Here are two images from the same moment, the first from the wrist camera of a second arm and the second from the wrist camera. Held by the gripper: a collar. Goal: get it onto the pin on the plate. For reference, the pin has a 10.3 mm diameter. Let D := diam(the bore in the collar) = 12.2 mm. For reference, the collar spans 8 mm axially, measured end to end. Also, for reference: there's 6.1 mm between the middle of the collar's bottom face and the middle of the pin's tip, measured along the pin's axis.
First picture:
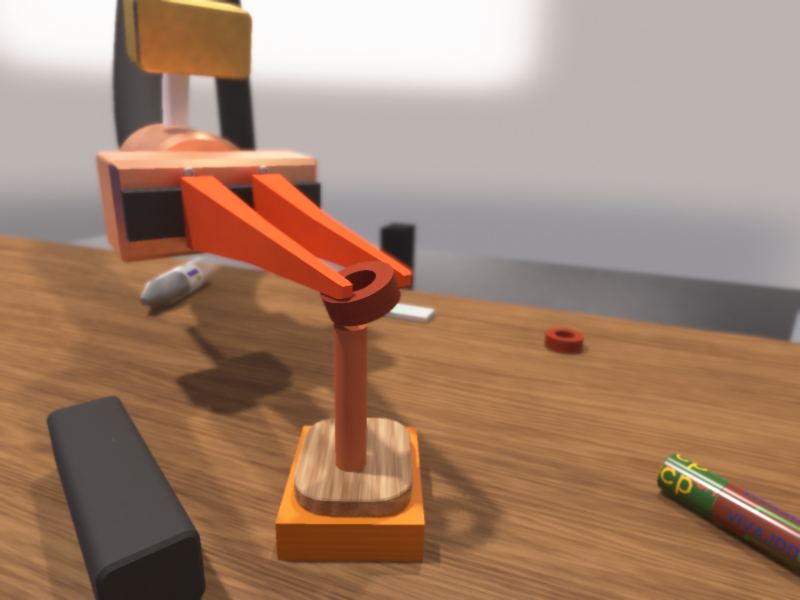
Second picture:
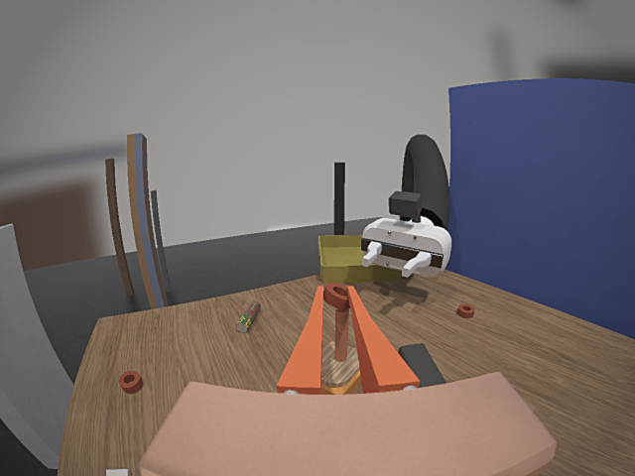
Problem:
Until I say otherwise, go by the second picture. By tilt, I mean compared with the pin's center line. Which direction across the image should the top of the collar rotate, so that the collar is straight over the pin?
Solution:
Left

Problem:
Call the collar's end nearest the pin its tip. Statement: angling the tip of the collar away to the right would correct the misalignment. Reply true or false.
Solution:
true

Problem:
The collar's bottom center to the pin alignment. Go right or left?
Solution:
Right

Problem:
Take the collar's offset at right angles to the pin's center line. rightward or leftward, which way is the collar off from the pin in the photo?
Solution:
leftward
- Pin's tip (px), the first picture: (350, 324)
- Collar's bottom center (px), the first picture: (365, 304)
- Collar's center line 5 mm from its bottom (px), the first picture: (359, 290)
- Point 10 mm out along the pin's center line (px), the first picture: (350, 293)
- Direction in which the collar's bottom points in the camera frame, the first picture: [0.27, 0.82, 0.50]
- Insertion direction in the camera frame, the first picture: [-0.03, 0.95, 0.31]
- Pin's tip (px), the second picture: (342, 308)
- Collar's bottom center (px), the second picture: (336, 300)
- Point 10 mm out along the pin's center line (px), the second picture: (342, 296)
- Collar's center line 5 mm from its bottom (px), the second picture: (339, 295)
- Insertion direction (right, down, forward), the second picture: [0.00, 0.97, 0.26]
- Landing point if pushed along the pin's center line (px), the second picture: (336, 307)
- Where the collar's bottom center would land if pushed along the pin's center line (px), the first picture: (365, 323)

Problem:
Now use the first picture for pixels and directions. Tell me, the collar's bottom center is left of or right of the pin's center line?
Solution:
Right

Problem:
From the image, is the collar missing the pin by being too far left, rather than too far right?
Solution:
No
